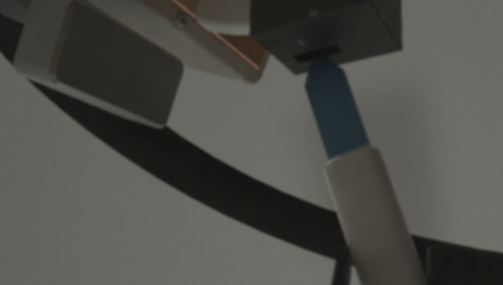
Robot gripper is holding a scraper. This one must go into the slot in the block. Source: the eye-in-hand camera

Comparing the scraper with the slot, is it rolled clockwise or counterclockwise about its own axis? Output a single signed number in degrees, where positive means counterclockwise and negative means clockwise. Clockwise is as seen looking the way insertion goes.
-11
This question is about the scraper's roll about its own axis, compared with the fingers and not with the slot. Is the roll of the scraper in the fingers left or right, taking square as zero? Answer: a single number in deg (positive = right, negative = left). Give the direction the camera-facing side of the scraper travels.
-11
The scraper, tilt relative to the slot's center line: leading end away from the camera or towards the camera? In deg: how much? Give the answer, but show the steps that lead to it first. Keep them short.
If it were straight, the scraper would be seen about 60° from end-on
It's seen about 53° from end-on
Its back end leans 60 - 53 = 7° towards the camera, so its leading end points away from the camera
=> 7° away
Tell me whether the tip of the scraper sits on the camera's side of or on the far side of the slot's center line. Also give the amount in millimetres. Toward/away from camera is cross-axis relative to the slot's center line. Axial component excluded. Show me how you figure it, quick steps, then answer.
Leading end at (318, 59), slot at (317, 54)
Gap along the axis ≈ 1.9 mm
Pushed straight in, it lands at (318, 54)
Its miss has a component of 0.3 px away from the camera
Scale that way ≈ 1.64 px/mm
Offset = 0.3 / 1.64 = 0.2 mm
=> 0.2 mm to the far side
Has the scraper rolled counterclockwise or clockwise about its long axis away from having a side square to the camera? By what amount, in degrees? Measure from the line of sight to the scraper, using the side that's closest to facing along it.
7° counterclockwise
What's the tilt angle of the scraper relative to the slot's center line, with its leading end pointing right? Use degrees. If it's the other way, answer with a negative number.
-16
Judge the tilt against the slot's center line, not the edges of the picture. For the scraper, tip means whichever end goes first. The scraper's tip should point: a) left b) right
b
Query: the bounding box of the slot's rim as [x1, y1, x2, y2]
[292, 44, 343, 63]
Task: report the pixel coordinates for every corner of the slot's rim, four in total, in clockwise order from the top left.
(292, 55), (336, 44), (343, 52), (300, 63)
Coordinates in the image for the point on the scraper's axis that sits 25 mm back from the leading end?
(339, 123)
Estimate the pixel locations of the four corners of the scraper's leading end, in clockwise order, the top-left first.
(310, 61), (324, 55), (325, 57), (311, 63)
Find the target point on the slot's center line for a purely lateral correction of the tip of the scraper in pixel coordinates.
(317, 59)
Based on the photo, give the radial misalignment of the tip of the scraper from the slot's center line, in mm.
0.2
